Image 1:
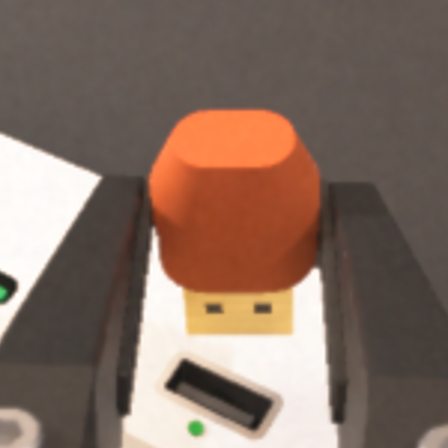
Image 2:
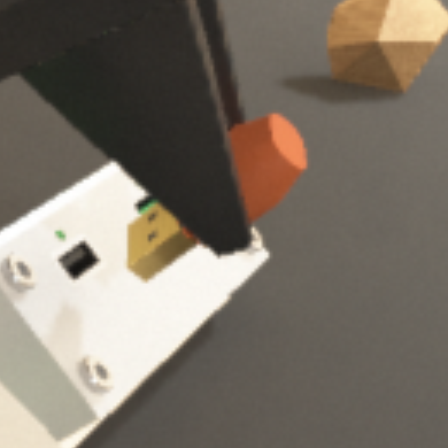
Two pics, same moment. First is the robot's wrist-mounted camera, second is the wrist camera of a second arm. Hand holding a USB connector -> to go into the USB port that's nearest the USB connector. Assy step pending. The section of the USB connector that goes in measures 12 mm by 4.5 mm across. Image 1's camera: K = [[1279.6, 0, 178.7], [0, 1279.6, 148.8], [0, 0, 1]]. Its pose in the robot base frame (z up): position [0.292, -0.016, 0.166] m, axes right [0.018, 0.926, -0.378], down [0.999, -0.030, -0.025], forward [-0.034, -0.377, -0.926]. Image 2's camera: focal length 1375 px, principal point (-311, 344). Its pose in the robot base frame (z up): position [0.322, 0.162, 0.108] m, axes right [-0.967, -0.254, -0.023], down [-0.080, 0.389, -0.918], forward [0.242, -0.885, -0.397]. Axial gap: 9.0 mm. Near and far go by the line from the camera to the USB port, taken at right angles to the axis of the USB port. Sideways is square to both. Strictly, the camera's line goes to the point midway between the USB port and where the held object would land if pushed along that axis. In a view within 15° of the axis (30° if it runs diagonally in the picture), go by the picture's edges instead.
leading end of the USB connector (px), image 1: (239, 320)
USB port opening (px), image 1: (218, 394)
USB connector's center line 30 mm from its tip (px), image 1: (233, 141)
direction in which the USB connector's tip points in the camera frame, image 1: [0.06, 0.67, 0.74]
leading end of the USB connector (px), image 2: (135, 254)
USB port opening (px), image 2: (78, 260)
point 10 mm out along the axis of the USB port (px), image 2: (123, 227)
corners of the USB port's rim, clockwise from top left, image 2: (55, 259), (84, 238), (101, 261), (73, 282)
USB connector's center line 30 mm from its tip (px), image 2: (285, 142)
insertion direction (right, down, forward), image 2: [-0.55, 0.49, 0.68]
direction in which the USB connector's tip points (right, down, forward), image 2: [-0.54, 0.52, 0.66]
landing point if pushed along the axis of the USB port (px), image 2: (95, 282)
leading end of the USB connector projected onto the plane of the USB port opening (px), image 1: (239, 364)
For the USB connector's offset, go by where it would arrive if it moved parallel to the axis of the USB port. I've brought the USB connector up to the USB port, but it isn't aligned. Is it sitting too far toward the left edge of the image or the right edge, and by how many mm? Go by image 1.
The right edge, 2.5 mm
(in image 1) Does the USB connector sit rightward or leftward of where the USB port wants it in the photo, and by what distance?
Rightward, 2.5 mm
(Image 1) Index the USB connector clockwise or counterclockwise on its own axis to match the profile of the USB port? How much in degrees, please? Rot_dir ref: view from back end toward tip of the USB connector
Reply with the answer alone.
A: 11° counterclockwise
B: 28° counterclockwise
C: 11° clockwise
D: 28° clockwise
D
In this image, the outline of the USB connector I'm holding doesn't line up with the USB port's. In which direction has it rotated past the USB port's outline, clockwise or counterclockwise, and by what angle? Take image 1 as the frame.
Counterclockwise, 28°.
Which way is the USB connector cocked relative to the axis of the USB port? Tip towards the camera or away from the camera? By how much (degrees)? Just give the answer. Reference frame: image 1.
away, 1°
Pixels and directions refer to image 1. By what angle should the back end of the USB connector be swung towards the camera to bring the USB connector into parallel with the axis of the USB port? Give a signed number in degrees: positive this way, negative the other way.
-1
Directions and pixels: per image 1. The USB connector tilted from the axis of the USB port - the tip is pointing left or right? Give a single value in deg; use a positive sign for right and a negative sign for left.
1
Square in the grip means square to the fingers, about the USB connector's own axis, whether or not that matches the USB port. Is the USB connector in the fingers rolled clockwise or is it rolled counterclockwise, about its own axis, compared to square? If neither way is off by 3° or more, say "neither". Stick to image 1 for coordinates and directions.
neither
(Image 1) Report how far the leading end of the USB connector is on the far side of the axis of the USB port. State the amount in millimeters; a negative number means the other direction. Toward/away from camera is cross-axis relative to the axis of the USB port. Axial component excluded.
4.0
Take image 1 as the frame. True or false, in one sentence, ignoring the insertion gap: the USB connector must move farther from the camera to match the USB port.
False, it must not move farther from the camera.
